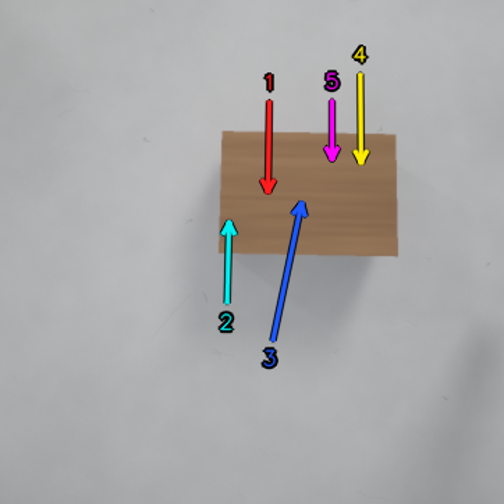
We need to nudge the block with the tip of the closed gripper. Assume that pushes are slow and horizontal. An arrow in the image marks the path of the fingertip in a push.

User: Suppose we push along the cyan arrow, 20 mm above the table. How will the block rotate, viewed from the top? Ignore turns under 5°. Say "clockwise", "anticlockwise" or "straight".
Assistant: clockwise
